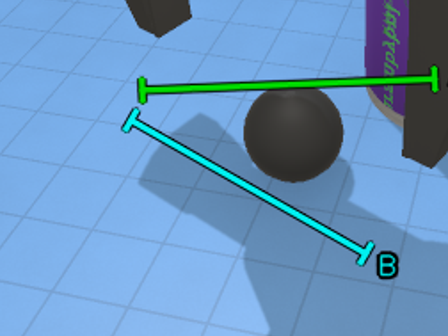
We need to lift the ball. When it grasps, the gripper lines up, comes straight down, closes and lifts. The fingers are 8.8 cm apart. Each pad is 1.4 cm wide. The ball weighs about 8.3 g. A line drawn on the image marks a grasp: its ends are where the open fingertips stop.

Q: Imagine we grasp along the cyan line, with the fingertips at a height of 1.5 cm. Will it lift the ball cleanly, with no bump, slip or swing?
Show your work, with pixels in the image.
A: Open fingertips: (131, 120) and (365, 253)
Way in: clear.
Between the pads: nothing. They close 0.3 cm to the side of it.
Answer: No.
